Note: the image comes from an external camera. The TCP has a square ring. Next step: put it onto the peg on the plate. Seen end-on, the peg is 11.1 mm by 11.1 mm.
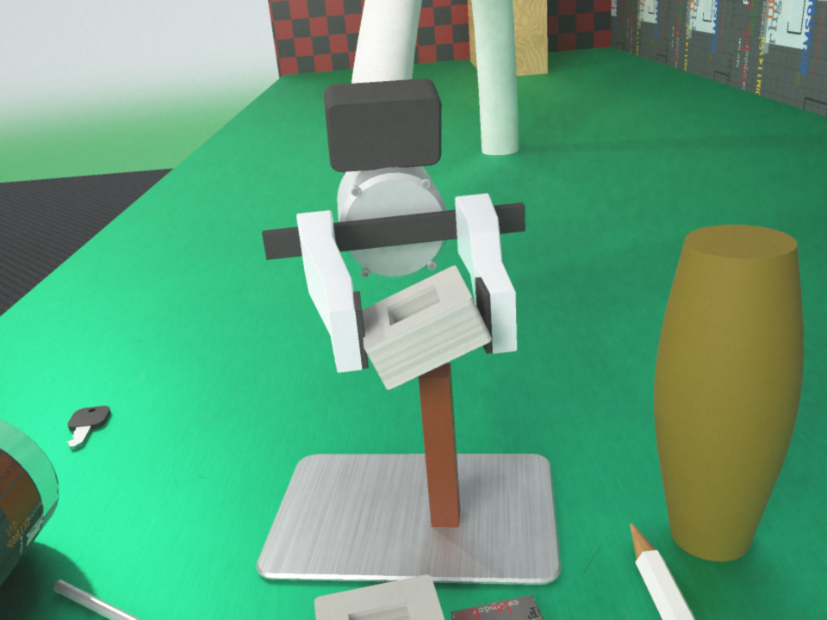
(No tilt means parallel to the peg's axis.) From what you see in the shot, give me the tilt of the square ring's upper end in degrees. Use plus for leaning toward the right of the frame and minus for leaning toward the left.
-20.9°
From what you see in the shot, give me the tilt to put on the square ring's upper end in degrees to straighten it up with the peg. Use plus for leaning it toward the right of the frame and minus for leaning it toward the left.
20.9°
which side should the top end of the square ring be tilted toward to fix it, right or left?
right
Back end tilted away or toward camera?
away
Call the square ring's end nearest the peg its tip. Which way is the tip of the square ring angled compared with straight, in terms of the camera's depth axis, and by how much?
Toward the camera, 2.2°
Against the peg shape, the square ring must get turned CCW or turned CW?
CW
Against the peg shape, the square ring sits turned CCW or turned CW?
CCW
